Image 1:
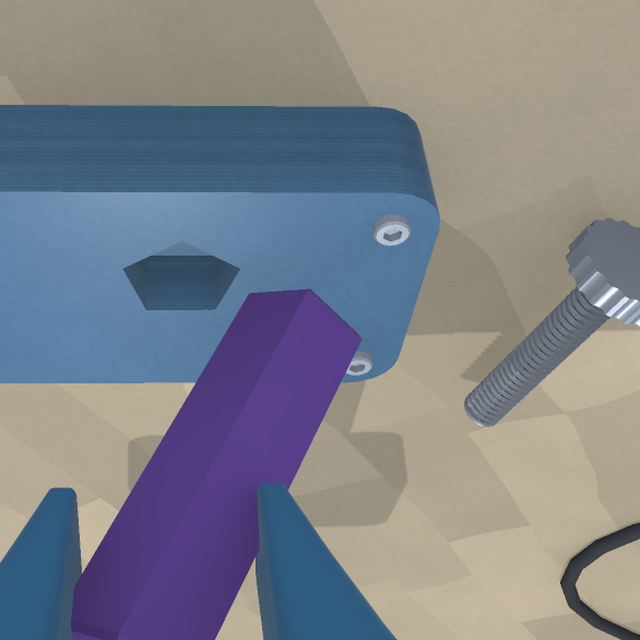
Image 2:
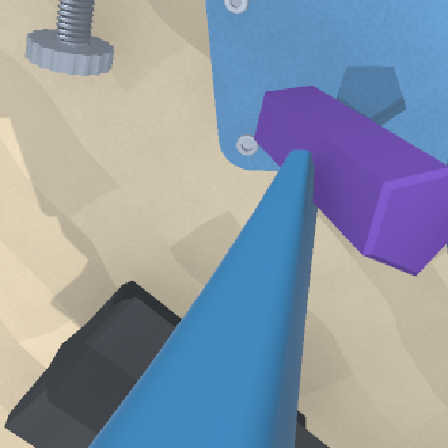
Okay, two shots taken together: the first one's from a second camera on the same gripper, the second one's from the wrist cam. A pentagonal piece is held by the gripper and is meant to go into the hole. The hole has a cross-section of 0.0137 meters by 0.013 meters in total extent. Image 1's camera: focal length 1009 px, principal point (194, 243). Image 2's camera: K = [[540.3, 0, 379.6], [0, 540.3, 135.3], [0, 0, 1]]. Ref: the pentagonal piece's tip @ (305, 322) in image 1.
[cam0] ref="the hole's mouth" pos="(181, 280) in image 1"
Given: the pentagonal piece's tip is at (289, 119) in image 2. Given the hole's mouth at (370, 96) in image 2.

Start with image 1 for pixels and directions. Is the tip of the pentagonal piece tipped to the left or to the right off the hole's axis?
right
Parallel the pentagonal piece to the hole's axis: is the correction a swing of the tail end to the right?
yes
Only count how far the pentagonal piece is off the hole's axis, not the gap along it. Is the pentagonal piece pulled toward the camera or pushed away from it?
pulled
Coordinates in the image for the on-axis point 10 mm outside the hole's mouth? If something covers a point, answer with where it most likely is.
(182, 351)
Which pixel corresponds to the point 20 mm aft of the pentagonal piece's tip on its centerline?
(226, 468)
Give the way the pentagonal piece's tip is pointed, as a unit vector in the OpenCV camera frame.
[0.46, -0.69, 0.57]
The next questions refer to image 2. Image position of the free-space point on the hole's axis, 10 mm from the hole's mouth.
(369, 114)
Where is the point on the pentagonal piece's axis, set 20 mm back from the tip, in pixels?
(338, 158)
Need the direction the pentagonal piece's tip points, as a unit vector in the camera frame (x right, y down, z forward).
[-0.48, -0.30, 0.82]
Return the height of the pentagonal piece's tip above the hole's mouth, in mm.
7.5
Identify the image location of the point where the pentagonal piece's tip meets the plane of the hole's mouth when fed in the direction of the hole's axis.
(295, 106)
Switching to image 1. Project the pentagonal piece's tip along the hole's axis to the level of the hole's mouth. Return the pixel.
(299, 269)
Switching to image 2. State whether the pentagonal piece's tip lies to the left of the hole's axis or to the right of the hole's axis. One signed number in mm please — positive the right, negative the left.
-12.8
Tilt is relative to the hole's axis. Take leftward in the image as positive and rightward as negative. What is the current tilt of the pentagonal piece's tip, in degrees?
27°
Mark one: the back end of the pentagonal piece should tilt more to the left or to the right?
left
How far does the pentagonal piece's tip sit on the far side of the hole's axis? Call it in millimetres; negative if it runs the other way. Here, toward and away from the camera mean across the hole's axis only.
5.3
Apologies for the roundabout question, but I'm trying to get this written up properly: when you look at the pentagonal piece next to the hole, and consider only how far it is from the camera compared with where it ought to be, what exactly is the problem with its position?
It's too far from the camera
